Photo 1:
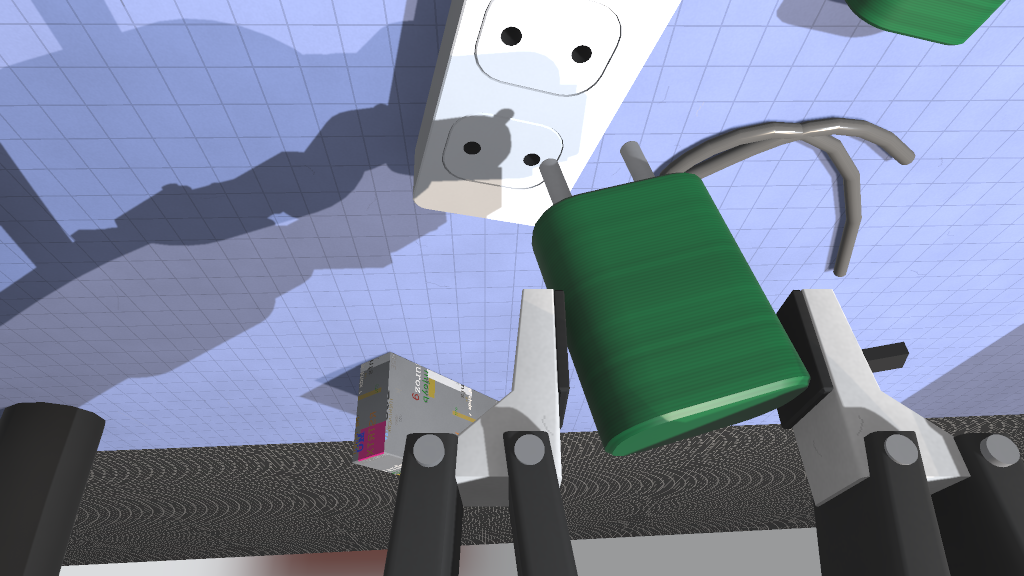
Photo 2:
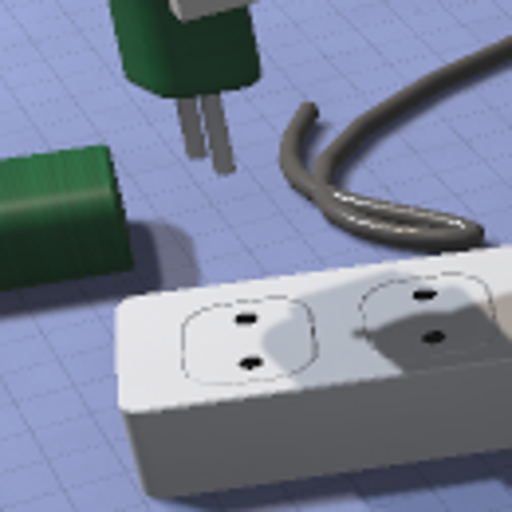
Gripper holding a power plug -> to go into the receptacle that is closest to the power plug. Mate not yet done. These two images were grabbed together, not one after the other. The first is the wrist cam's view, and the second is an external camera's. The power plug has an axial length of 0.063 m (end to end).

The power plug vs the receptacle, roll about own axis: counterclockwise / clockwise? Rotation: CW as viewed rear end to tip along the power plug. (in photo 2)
counterclockwise
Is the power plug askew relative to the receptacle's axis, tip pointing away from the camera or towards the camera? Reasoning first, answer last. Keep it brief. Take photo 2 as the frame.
If it were straight, the power plug would be seen about 65° from end-on
It's seen about 79° from end-on
Its rear end leans 79 - 65 = 14° away from the camera, so its tip points towards the camera
Answer: towards
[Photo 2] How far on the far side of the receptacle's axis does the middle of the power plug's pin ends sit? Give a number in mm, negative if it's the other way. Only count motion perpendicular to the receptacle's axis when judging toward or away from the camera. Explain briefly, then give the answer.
Photo 2: tip at [211, 165], receptacle at [248, 340]
Photo 1: tip at [588, 155], receptacle at [547, 45]
Let g be the gap along the axis, d the offset away from photo 2's camera, and s the offset to the right in photo 2
s ≈ 0.4 mm
In photo 2 it looks 35.4 mm out along the axis: 0.88 g + 0.48 d = 35.4
In photo 1 it looks 5.7 mm across the axis (right is positive): 0.91 d - 0.41 s = 5.7
Solving: g = 36.7 mm, d = 6.4 mm
Answer: 6.4
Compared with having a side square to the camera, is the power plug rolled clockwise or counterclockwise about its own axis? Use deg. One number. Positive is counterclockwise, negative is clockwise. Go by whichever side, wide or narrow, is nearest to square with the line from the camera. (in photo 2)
15
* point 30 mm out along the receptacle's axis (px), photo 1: [558, 128]
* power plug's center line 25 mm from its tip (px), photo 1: [629, 246]
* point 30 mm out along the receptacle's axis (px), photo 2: [219, 210]
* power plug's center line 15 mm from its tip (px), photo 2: [195, 90]
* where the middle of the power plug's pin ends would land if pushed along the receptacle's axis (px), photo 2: [247, 325]
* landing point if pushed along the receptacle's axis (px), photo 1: [570, 51]
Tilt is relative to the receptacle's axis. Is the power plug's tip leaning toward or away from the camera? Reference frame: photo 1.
It's leaning toward the camera.
